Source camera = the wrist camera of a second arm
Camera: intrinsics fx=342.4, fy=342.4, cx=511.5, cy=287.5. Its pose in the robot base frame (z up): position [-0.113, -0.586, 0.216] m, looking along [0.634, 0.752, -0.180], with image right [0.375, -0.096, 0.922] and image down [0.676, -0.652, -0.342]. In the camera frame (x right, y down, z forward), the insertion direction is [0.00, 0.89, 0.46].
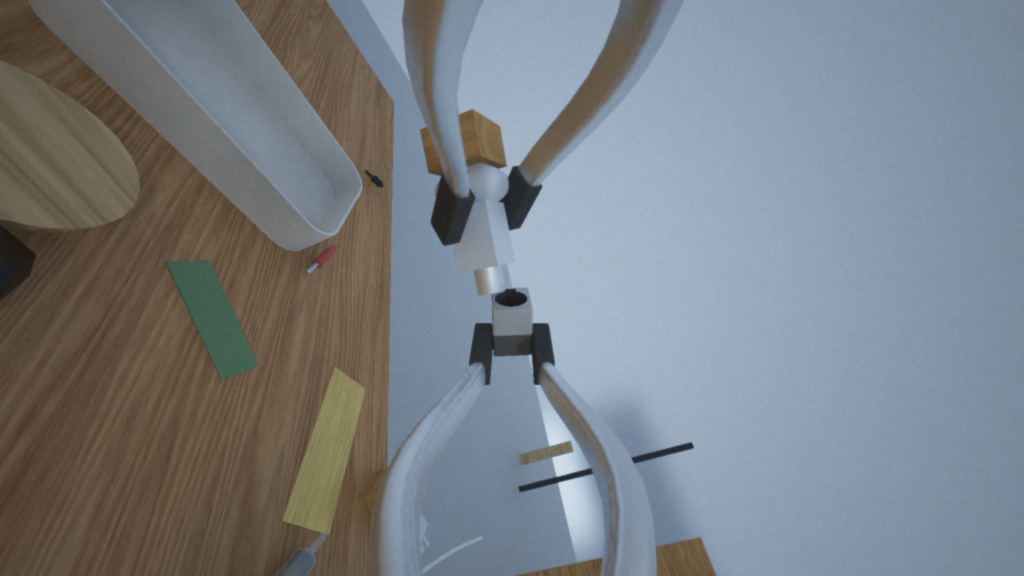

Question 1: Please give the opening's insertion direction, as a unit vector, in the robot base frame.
[0.89, -0.23, -0.38]
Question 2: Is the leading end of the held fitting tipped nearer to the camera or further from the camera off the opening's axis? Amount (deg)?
nearer, 22 degrees
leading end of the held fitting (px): (491, 292)
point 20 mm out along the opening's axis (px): (511, 259)
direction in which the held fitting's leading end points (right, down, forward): [0.17, 0.98, 0.10]
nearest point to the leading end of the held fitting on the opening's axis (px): (511, 292)
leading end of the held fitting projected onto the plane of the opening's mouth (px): (492, 298)
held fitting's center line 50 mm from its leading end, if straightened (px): (488, 183)
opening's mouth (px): (511, 298)
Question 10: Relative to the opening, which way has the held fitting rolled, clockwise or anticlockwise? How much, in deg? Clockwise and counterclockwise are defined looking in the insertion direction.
clockwise, 25 degrees
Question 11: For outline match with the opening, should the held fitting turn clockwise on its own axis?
no
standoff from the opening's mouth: 0.3 cm
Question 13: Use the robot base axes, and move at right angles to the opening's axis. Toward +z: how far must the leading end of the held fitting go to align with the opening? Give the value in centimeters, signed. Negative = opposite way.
0.8
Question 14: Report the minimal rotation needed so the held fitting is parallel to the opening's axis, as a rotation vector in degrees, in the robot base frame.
[11, 8, 20]
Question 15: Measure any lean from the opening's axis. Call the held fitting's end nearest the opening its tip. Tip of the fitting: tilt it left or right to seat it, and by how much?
Left by 9°
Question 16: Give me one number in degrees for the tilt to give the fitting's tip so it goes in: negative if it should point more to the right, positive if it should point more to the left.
+9°
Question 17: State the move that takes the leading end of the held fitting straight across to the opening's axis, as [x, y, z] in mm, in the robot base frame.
[3.4, -0.8, 8.4]
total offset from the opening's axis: 0.9 cm
